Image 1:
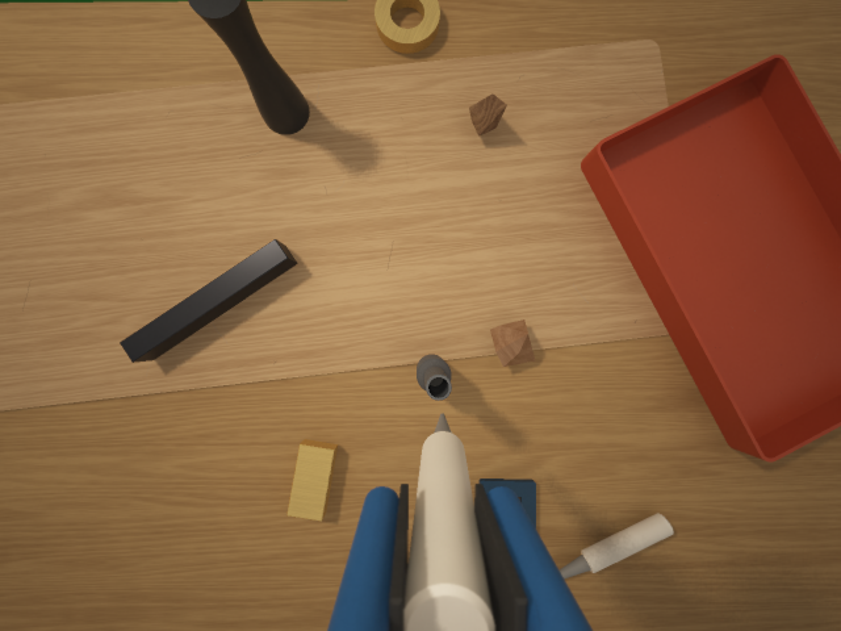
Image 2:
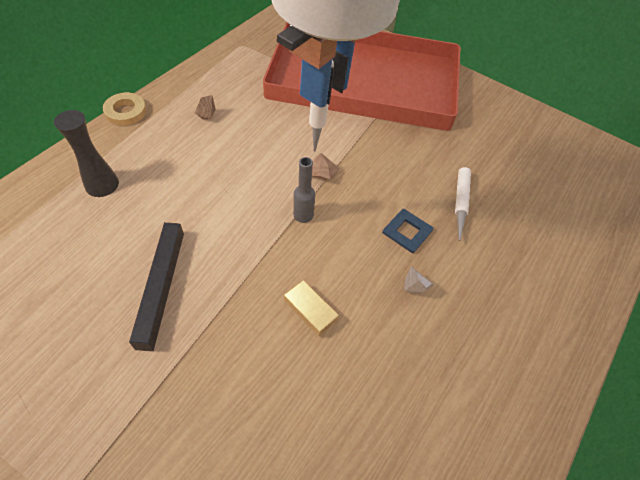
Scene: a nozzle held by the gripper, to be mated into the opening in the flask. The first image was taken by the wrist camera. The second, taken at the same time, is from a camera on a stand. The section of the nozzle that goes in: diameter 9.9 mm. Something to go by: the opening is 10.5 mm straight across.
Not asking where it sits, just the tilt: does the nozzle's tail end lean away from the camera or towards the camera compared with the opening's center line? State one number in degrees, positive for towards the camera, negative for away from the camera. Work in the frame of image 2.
+6
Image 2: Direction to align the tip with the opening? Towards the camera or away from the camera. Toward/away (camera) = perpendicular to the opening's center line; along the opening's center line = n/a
away
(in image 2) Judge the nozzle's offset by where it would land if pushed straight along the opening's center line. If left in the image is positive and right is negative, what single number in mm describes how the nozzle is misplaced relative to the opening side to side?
-8 mm
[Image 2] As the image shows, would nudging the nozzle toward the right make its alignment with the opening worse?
Yes
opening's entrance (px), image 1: (438, 387)
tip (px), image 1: (442, 415)
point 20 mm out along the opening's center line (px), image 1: (441, 394)
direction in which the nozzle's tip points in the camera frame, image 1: [0.06, -0.03, 1.00]
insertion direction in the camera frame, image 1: [-0.01, 0.05, 1.00]
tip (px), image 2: (314, 150)
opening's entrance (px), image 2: (306, 161)
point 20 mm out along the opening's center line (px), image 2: (306, 146)
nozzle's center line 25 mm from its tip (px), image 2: (316, 132)
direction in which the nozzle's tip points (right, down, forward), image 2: [-0.08, 0.46, 0.88]
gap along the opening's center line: 21 mm
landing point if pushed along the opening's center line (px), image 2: (313, 166)
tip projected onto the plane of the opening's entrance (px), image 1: (439, 405)
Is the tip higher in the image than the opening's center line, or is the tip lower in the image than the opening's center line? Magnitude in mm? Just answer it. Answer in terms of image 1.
lower, 9 mm
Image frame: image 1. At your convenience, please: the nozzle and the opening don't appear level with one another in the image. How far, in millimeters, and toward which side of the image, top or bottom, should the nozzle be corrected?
Toward the top, 9 mm
